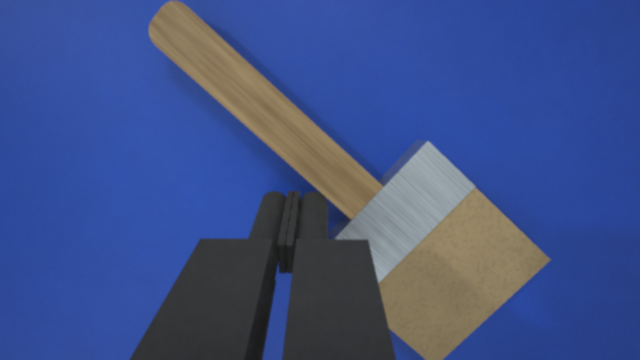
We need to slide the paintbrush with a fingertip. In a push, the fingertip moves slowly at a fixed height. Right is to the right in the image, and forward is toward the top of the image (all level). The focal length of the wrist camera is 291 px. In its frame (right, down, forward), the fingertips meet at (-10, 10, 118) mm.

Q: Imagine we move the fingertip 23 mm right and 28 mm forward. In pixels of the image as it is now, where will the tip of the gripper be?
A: (353, 133)

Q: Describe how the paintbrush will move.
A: It slides, and turns clockwise by about 25° (seen from above).

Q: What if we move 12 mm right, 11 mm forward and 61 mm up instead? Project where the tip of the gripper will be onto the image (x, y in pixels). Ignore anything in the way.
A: (328, 222)

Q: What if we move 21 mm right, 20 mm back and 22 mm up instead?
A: (351, 276)

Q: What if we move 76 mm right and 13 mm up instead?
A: (503, 212)
